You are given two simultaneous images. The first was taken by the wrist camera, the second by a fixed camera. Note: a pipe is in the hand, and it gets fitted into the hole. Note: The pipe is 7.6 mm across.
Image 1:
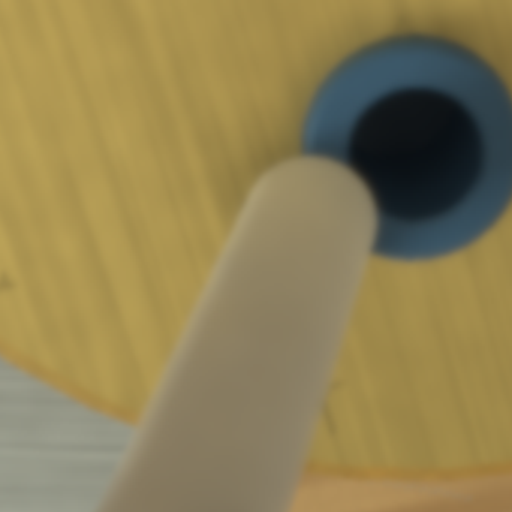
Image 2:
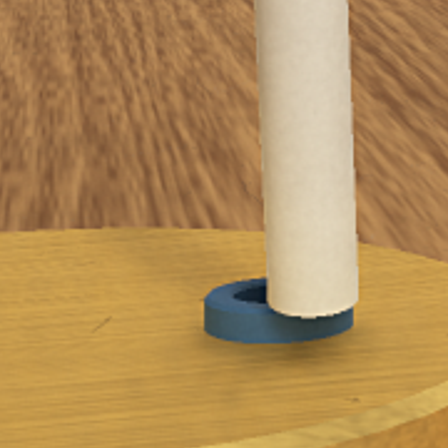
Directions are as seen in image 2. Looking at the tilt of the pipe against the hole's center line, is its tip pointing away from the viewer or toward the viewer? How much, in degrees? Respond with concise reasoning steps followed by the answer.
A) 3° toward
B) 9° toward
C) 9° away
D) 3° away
If it were straight, the pipe would be seen about 77° from end-on
It's seen about 68° from end-on
Its rear end leans 77 - 68 = 9° toward the viewer, so its tip points away from the viewer
Answer: C

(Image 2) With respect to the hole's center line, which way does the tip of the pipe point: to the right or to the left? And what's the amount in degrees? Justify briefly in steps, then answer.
Tip at [313, 299]
20 mm back along its center line: [303, 70]
If it were straight, that would be at [307, 61]
The difference has a component of 4.1 px to the left
At about 12.11 px/mm, that's 4.1 / 12.11 = 0.3 mm
Its rear end leans asin(0.3 / 20) = 1° that way, so its tip points to the right
Answer: 1° right

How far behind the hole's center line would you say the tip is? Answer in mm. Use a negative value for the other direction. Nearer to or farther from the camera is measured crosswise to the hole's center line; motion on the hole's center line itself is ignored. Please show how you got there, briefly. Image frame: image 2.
Image 2: tip at [313, 299], hole at [278, 292]
Image 1: tip at [310, 221], hole at [415, 155]
Let g be the gap along the axis, d the offset away from image 2's camera, and s the offset to the right in image 2
s ≈ 3.0 mm
In image 2 it looks -0.7 mm out along the axis: 0.98 g + 0.22 d = -0.7
In image 1 it looks -7.0 mm across the axis (right is positive): 0.96 d - 0.28 s = -7.0
Solving: g = 0.7 mm, d = -6.4 mm
Answer: -6.4

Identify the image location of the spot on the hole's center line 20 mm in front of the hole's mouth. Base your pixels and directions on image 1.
[452, 249]

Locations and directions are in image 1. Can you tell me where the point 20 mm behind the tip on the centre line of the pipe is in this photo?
[270, 322]

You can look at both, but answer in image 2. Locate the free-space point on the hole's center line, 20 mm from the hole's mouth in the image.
[272, 62]

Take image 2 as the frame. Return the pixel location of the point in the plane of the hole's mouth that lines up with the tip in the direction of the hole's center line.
[313, 308]

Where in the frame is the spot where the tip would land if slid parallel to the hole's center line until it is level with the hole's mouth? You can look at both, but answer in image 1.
[309, 217]
